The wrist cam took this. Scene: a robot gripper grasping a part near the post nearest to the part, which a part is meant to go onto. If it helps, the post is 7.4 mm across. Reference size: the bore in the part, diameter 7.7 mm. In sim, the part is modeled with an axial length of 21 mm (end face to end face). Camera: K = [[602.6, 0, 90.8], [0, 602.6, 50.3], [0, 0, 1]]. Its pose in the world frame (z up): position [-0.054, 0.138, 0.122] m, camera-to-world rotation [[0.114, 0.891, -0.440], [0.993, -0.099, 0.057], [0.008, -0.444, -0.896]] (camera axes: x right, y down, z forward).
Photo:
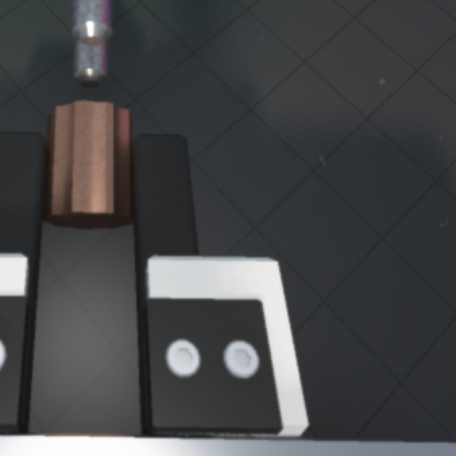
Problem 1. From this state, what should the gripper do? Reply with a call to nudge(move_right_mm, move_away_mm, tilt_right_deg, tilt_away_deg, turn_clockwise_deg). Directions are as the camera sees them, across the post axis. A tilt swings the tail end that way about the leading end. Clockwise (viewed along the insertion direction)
nudge(0.0, 0.0, 0, 0, 0)
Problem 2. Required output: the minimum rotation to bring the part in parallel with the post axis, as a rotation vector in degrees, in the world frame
[0, 0, 0]
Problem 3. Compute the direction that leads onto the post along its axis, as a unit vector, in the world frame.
[-0.99, 0.13, 0.00]
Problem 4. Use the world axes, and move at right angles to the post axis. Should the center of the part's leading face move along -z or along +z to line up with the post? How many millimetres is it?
0.0 mm
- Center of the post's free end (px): (90, 84)
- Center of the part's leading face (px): (90, 115)
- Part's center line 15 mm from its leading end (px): (89, 190)
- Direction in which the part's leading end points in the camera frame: [0.01, -0.90, 0.44]
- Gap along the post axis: 6.7 mm
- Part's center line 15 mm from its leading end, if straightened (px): (89, 190)
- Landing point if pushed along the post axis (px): (90, 84)
